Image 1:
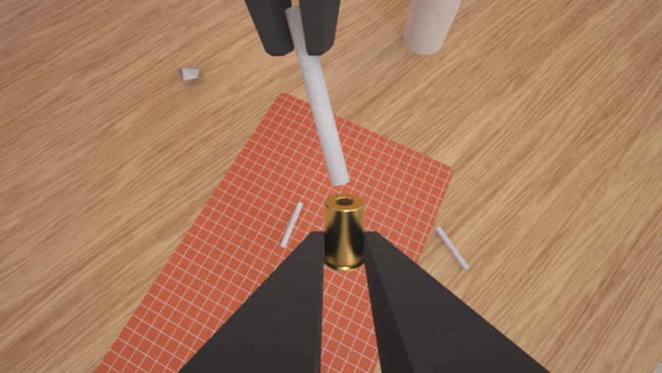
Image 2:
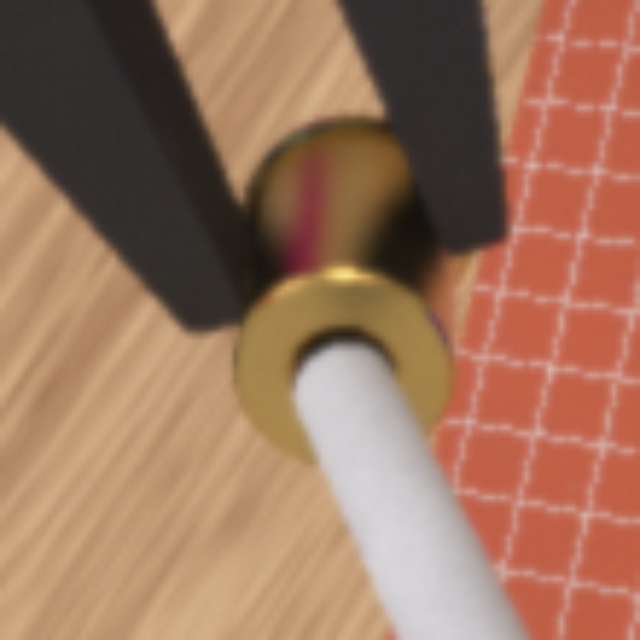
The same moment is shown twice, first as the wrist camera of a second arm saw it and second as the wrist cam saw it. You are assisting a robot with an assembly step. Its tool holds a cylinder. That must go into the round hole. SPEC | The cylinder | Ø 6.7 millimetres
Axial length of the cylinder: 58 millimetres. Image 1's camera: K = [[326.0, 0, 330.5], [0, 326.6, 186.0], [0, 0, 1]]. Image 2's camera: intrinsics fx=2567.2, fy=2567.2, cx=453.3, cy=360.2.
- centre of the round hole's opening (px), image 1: (344, 201)
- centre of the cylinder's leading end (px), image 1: (340, 182)
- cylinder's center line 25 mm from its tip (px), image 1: (322, 114)
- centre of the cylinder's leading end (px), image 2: (344, 390)
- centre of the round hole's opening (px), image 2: (343, 374)
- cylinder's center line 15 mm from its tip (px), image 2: (396, 499)
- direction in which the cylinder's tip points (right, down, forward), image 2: [-0.25, -0.44, 0.86]
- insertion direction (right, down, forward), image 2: [0.01, -0.46, 0.89]
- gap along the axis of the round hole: 9.1 mm
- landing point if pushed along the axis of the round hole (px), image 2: (350, 328)
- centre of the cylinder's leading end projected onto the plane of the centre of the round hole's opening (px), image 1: (340, 205)
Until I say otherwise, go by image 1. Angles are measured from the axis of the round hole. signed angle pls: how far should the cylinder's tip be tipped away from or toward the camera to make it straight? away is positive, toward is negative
+4.0°
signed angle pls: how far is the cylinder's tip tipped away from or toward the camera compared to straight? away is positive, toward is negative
-4.0°
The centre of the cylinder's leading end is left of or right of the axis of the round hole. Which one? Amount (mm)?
1.6 mm left
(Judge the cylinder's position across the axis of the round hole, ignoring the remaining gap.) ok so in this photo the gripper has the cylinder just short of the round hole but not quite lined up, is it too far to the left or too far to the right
too far to the left
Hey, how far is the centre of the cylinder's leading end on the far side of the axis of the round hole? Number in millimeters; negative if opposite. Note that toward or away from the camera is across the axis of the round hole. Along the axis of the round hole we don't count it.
-3.3
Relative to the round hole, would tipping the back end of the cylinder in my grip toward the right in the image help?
Yes
